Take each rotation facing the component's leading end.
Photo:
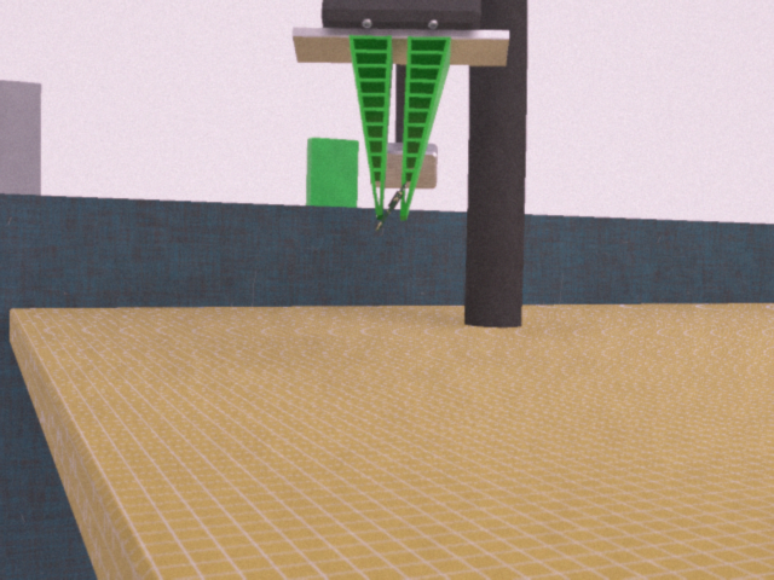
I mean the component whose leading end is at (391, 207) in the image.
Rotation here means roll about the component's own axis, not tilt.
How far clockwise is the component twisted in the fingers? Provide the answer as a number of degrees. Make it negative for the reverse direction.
30

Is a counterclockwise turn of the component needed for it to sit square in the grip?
yes
